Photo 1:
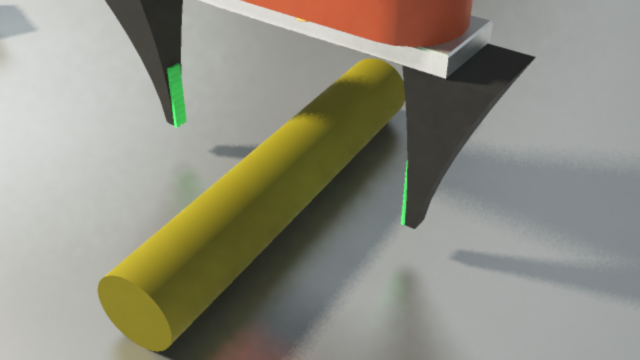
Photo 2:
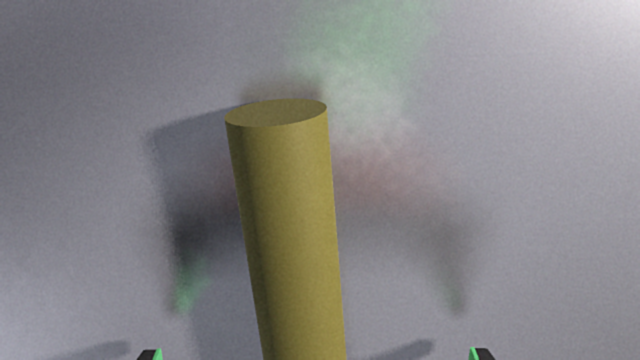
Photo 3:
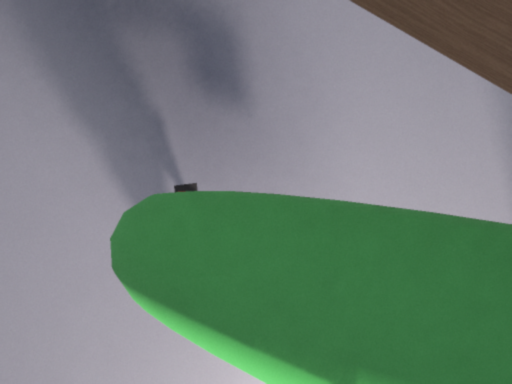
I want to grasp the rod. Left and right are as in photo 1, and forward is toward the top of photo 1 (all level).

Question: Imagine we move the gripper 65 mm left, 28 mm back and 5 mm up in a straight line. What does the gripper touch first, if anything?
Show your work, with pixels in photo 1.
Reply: Path of the gripper's tip: [283, 168] to [45, 210]
Height above the table: 10 mm to 15 mm
After 50 mm, a finger hits the rod at [231, 261].
Answer: The rod
